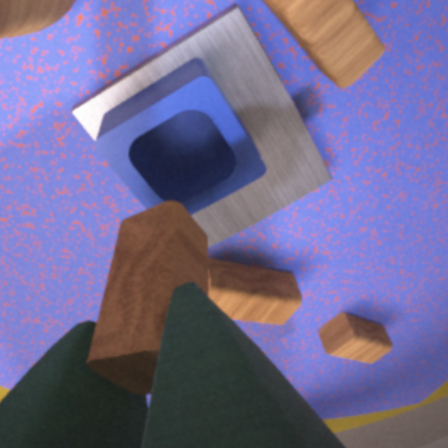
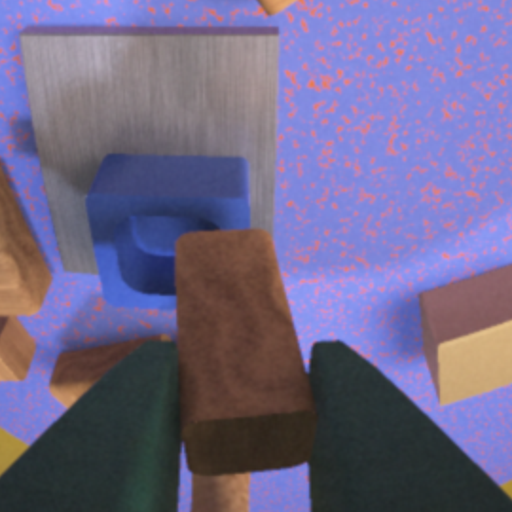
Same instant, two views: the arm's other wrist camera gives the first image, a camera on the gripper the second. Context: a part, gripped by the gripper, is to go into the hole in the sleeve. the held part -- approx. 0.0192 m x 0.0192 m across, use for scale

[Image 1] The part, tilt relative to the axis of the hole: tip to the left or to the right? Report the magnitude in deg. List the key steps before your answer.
Tip at (164, 232)
30 mm back along its center line: (153, 325)
If it were straight, that would be at (166, 321)
The difference has a component of 13.7 px to the left
At about 4.71 px/mm, that's 13.7 / 4.71 = 2.9 mm
Its rear end leans asin(2.9 / 30) = 6° that way, so its tip points to the right
Final answer: 6° right
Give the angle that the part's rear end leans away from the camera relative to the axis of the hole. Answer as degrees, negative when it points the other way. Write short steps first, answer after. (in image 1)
Tip at (164, 232)
30 mm back along its center line: (153, 325)
If it were straight, that would be at (166, 321)
The difference has a component of 4.7 px further from the camera
At about 2.57 px/mm, that's 4.7 / 2.57 = 1.8 mm
Its rear end leans asin(1.8 / 30) = 3° that way, so its tip points nearer to the camera
Final answer: 3
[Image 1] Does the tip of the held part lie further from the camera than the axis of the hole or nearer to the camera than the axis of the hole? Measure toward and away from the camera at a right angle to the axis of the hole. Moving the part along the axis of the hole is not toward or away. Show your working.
Image 1: tip at (164, 232), hole at (183, 159)
Image 2: tip at (224, 266), hole at (170, 258)
Let g be the gap along the axis, d the offset away from image 1's camera, and s the offset to the right in image 1
s ≈ -6.7 mm
In image 1 it looks 19.5 mm out along the axis: 0.51 g + 0.86 d + 0.05 s = 19.5
In image 2 it looks -0.4 mm out along the axis: 0.68 g - 0.7 d - 0.22 s = -0.4
Solving: g = 13.0 mm, d = 15.3 mm
Final answer: Further
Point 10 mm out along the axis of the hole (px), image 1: (185, 179)
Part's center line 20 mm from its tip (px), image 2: (234, 339)
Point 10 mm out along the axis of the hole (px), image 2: (165, 288)
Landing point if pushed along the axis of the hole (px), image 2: (226, 226)
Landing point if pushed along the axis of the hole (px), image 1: (163, 204)
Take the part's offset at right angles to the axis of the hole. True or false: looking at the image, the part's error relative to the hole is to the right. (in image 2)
True
